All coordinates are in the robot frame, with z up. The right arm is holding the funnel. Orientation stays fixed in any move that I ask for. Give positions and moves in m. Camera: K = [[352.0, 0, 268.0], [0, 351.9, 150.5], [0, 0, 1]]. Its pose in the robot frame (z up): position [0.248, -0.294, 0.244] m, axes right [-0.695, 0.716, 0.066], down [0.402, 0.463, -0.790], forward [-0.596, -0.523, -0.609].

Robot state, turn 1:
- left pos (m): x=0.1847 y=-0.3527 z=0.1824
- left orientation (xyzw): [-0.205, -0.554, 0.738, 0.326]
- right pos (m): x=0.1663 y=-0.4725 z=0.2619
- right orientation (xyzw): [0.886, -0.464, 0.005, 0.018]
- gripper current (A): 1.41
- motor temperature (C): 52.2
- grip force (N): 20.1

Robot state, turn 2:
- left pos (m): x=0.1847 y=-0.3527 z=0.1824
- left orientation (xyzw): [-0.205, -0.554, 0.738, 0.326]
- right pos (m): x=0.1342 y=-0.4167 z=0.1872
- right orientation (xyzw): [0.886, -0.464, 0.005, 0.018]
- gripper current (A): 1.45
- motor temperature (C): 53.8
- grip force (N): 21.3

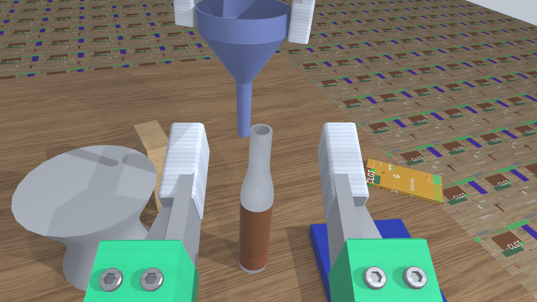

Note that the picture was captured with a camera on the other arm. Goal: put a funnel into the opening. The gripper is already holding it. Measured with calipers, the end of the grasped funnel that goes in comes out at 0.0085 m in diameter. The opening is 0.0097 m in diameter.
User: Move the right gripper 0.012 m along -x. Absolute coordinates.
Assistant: x=0.1222 y=-0.4167 z=0.1872
